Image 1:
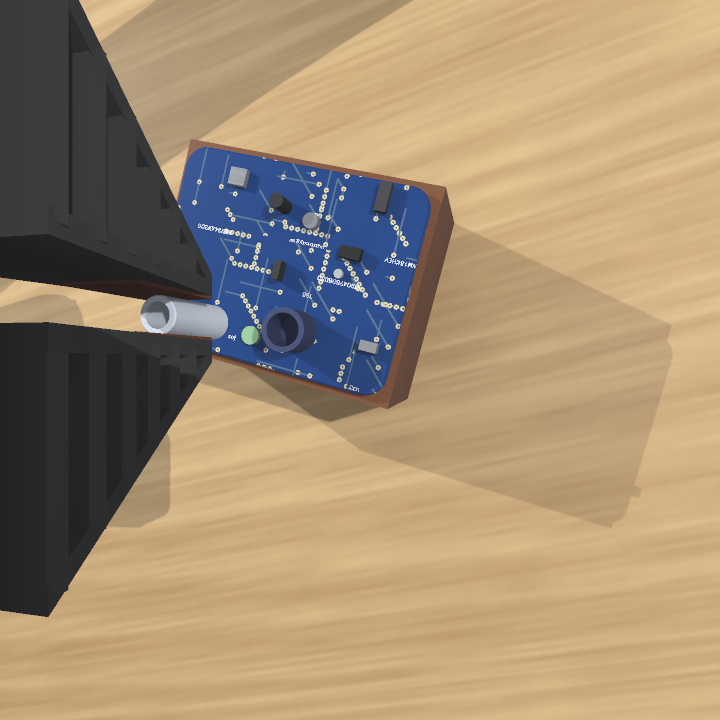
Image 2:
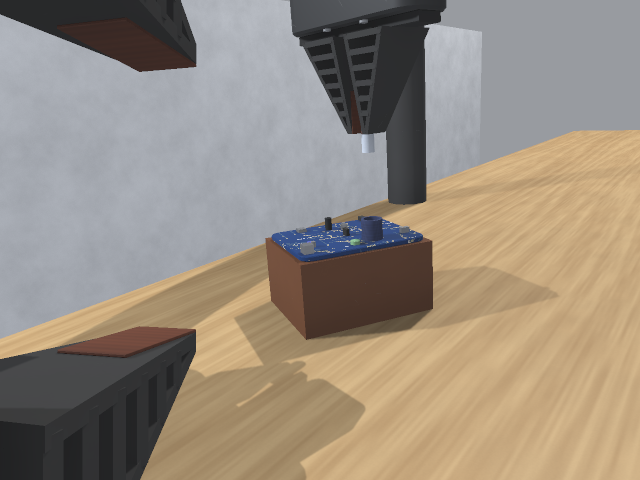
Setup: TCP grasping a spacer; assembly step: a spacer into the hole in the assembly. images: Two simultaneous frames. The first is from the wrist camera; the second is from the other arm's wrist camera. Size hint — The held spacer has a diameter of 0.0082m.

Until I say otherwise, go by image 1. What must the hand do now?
It's lined up and straight, so push it straight in.
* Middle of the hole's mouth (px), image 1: (282, 329)
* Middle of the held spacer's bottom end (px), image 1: (212, 322)
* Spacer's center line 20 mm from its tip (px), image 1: (165, 316)
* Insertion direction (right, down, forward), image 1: [0.24, -0.01, 0.97]
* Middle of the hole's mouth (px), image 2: (371, 218)
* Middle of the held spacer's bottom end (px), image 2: (368, 152)
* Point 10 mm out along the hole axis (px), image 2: (371, 203)
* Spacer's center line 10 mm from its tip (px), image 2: (367, 136)
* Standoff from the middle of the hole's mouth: 0.0444 m
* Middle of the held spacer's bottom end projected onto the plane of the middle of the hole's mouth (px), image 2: (371, 218)
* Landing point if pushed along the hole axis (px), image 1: (279, 331)

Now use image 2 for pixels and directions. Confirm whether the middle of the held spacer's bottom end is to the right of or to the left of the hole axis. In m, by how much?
Left, 0.0004 m

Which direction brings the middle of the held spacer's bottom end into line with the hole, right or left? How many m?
Right, 0.0004 m
